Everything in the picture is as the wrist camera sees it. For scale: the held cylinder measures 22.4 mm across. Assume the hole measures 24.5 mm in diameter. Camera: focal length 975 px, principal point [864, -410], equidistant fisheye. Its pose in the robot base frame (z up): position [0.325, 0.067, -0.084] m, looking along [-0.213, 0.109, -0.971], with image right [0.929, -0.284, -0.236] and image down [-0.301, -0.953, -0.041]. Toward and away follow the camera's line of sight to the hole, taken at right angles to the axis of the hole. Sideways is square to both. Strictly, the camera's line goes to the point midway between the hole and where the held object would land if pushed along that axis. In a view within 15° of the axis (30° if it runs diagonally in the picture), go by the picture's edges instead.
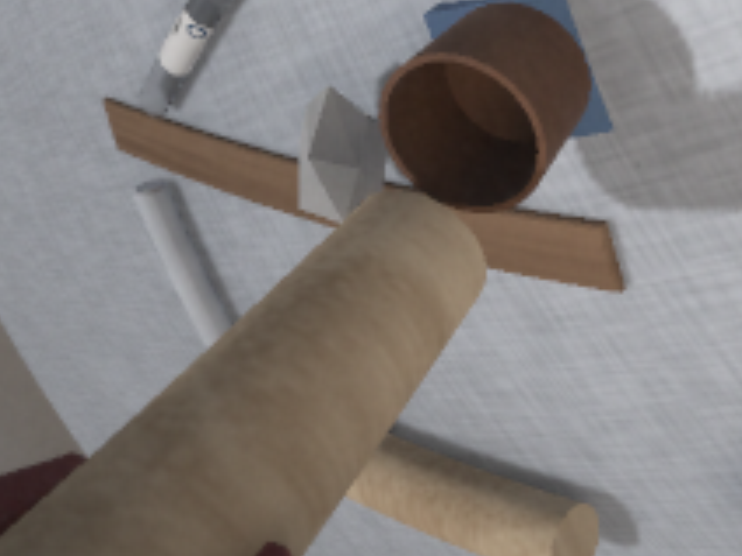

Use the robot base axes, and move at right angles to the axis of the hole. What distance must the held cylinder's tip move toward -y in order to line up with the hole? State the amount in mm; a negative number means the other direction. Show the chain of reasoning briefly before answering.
Move to the right ≈ -6.5 mm, along [0.55, -0.82, -0.15]
Move away from the viewer ≈ -20.7 mm, along [-0.79, -0.57, 0.22]
y: -6.5 × -0.82 + -20.7 × -0.57 = 17.1 mm
=> -17.1
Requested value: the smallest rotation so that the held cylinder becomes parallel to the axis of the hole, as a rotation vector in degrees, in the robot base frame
[0, 1, 0]
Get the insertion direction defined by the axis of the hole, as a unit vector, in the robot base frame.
[-0.27, 0.00, -0.96]
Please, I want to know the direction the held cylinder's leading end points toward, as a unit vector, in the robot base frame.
[-0.26, -0.01, -0.97]
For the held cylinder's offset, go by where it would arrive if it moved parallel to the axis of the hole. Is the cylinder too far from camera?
Yes
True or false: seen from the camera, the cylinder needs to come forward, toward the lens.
True
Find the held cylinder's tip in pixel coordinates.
[418, 252]
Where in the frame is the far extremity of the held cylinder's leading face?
[386, 288]
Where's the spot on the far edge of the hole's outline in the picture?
[420, 183]
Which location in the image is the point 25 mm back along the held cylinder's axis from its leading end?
[347, 336]
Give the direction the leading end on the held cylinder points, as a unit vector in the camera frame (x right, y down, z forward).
[-0.01, 0.12, 0.99]
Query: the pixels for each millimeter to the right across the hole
6.9
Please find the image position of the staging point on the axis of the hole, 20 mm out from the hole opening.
[406, 193]
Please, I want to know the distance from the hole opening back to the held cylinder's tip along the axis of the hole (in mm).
3.9
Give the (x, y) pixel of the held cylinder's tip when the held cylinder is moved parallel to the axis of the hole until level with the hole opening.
[427, 240]
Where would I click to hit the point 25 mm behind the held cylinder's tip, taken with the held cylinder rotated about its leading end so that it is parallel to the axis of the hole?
[350, 336]
